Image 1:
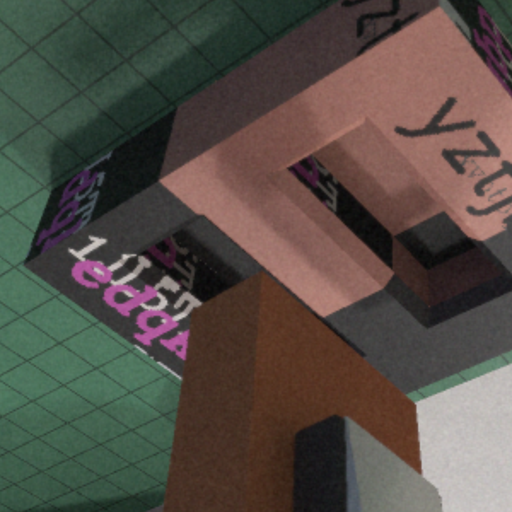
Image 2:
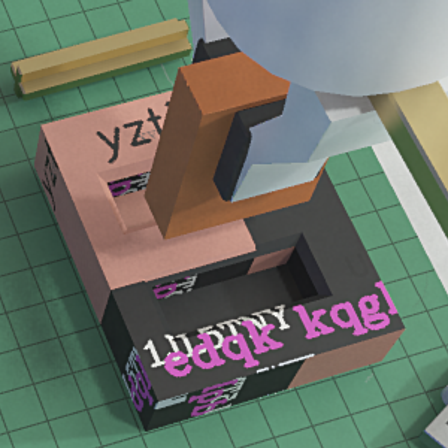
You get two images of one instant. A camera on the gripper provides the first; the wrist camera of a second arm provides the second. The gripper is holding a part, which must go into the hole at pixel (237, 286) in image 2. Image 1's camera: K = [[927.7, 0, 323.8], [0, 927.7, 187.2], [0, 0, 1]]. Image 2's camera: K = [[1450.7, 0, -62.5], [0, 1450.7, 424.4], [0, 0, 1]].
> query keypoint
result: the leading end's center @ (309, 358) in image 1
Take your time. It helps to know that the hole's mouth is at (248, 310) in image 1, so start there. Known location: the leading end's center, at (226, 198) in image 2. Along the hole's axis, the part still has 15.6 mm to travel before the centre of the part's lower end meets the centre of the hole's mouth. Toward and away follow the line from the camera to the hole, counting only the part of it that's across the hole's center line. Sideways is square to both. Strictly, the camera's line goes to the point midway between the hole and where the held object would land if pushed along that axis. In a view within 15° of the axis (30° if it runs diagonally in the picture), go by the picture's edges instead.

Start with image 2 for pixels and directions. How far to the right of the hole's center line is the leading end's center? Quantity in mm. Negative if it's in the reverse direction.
-9.8

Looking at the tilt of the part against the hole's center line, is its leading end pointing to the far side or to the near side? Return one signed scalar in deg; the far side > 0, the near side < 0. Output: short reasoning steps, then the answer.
If it were straight, the part would be seen about 34° from end-on
It's seen about 36° from end-on
Its tail end leans 36 - 34 = 2° to the far side, so its leading end points to the near side
Answer: -2

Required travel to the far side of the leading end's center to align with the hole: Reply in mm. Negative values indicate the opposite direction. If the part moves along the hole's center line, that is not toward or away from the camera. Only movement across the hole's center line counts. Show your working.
Image 2: leading end at (226, 198), hole at (237, 286)
Image 1: leading end at (309, 358), hole at (248, 310)
Let g be the gap along the axis, d the offset away from image 2's camera, and s the offset to the right in image 2
s ≈ -9.8 mm
In image 2 it looks 15.9 mm out along the axis: 0.52 g + 0.85 d + 0.02 s = 15.9
In image 1 it looks 5.3 mm out along the axis: 0.76 g - 0.03 d + 0.65 s = 5.3
Solving: g = 15.7 mm, d = 9.3 mm
Answer: -9.3

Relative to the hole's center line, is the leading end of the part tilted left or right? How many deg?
2° right
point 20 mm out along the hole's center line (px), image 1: (233, 422)
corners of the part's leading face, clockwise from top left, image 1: (192, 308), (262, 269), (415, 403), (349, 433)
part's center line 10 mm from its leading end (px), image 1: (308, 421)
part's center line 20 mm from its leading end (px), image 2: (247, 141)
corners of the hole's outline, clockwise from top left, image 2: (153, 282), (297, 241), (321, 290), (175, 332)
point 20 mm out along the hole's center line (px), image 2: (259, 240)
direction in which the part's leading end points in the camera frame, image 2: [-0.03, 0.43, 0.90]
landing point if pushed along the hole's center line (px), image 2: (211, 236)
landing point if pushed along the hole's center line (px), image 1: (314, 272)

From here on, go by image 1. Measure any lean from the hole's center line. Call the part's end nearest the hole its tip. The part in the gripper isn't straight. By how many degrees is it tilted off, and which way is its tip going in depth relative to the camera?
2°, tip away from the camera

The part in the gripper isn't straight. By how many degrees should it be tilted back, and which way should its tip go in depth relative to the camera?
2°, tip toward the camera
